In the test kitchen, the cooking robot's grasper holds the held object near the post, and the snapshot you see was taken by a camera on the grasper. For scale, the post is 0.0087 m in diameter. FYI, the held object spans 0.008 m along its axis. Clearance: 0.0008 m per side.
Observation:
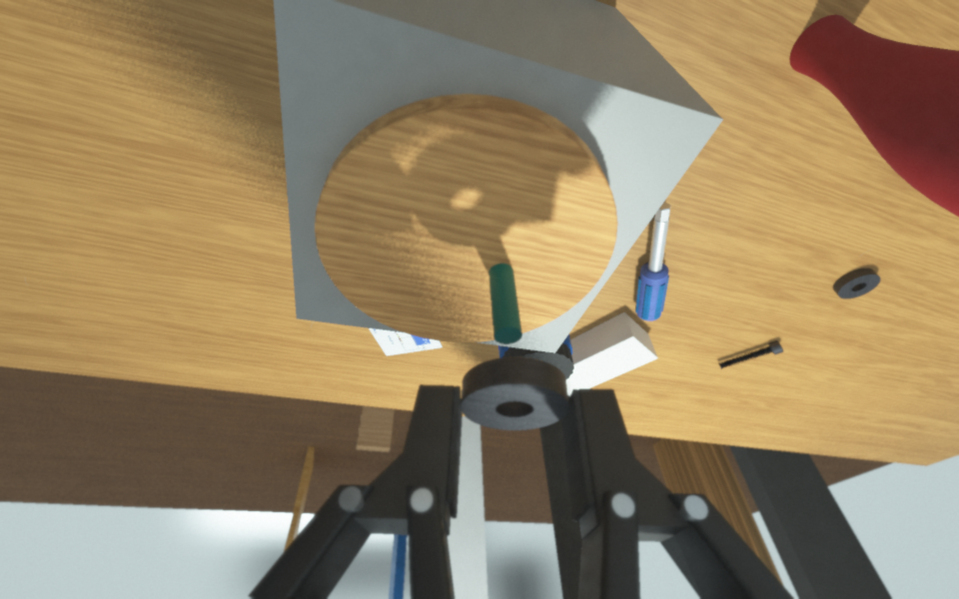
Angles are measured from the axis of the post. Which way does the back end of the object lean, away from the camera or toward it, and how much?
Away from the camera, 2.2 degrees.

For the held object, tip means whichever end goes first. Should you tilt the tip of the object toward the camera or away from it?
away

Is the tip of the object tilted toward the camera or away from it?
toward

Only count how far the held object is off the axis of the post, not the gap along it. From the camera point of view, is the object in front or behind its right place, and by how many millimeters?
Behind, 2 mm

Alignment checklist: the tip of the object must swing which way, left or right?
left

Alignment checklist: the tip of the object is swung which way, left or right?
right

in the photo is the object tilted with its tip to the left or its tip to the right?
right
